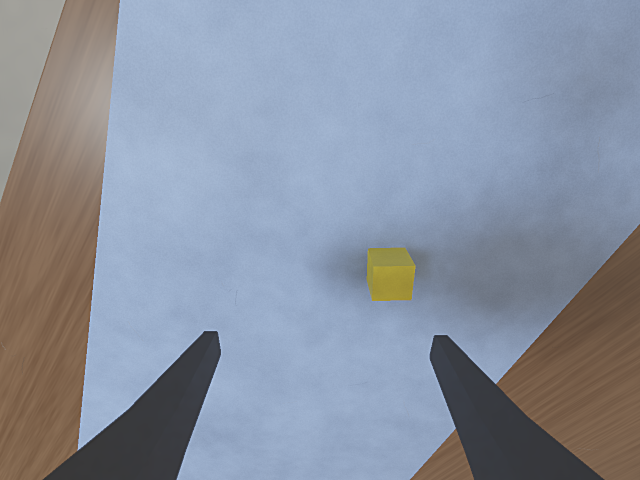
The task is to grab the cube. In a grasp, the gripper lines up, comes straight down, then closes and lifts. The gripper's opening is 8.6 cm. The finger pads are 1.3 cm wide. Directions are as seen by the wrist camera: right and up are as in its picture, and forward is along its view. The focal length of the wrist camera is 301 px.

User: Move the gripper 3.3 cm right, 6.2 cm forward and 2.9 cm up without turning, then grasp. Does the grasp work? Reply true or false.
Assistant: true

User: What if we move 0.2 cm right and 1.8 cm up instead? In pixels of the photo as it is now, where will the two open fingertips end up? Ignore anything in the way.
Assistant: (225, 298) and (437, 302)
